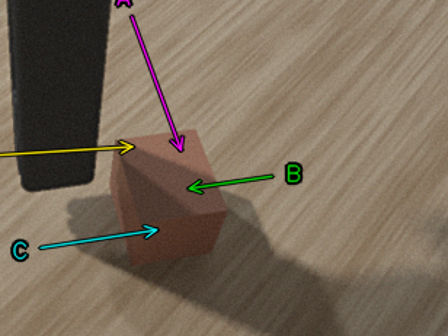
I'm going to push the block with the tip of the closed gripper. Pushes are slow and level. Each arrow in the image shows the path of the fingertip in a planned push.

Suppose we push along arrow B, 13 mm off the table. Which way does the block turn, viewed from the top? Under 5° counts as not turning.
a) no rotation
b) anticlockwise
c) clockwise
a

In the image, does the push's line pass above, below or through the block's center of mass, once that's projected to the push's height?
Through it

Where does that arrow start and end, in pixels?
From (272, 176) to (189, 188)
